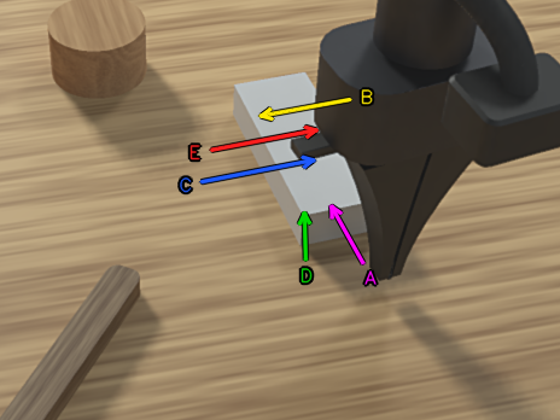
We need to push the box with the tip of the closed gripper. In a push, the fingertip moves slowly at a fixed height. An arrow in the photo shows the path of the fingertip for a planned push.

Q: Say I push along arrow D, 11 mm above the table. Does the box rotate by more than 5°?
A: No.
